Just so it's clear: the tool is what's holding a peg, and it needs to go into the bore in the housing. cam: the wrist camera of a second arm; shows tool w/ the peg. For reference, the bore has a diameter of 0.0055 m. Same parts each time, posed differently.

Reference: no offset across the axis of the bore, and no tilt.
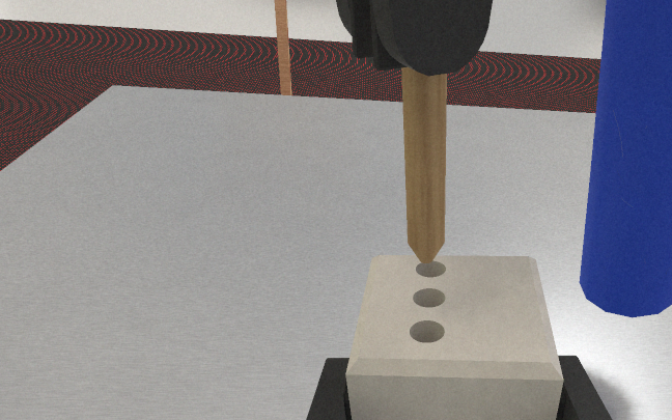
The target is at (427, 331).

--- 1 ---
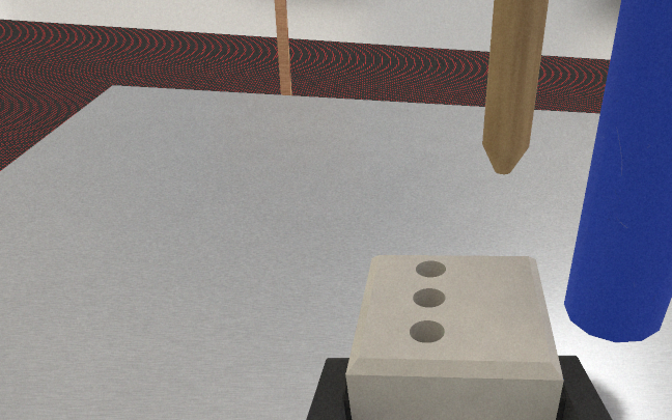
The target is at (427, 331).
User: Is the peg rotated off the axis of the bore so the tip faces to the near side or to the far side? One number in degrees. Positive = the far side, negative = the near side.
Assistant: -1.7

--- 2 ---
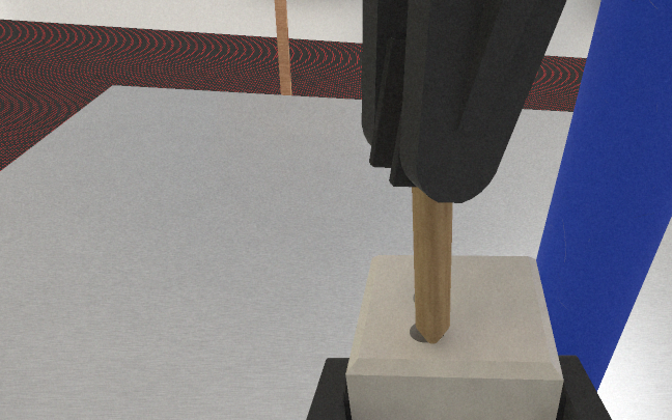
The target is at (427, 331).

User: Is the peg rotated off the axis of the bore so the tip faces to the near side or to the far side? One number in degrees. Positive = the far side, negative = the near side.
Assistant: 0.0

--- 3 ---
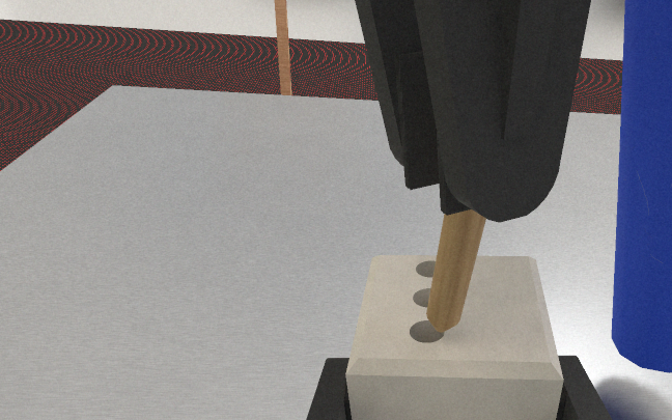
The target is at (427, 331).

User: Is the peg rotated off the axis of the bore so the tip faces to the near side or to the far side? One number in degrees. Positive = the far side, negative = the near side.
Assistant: 12.1

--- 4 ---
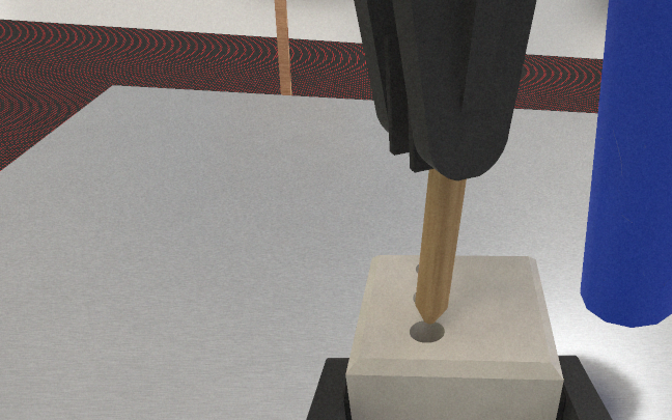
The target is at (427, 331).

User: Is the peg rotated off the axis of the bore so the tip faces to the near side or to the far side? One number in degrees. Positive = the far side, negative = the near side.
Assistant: -2.9

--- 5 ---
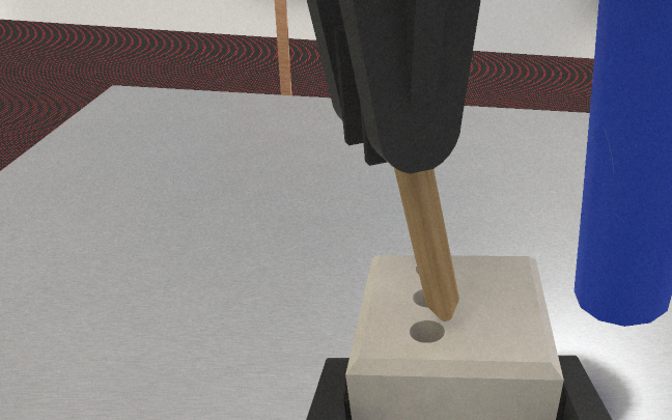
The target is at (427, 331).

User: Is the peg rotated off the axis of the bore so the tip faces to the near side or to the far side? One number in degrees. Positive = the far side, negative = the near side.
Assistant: -6.9

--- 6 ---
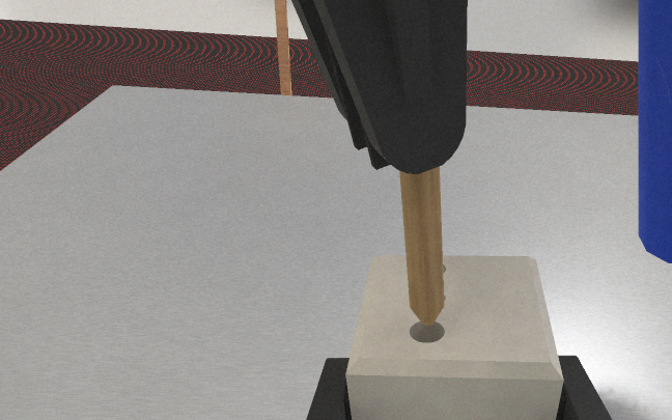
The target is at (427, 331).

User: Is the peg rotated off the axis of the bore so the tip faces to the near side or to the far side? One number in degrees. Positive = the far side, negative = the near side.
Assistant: -4.8

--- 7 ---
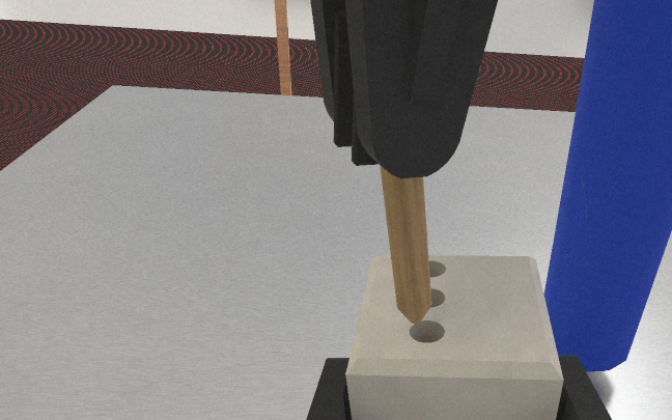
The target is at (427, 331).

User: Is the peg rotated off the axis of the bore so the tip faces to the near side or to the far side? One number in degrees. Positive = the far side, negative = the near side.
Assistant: 2.0
